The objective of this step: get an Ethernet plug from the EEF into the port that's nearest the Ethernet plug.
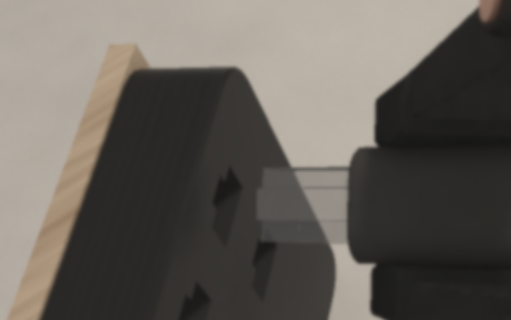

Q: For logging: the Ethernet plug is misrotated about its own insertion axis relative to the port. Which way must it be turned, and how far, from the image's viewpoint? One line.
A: clockwise 28 degrees

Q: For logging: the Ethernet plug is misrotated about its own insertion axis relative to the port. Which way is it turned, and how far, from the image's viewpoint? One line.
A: counterclockwise 28 degrees

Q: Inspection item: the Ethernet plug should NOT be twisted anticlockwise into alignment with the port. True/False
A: True

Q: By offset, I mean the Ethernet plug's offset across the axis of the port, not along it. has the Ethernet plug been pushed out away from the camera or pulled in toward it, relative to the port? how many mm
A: pulled in toward the camera, 1.8 mm

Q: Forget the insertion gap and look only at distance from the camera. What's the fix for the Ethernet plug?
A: Move it away from the camera.

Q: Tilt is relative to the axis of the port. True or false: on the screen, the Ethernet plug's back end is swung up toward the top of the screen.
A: True
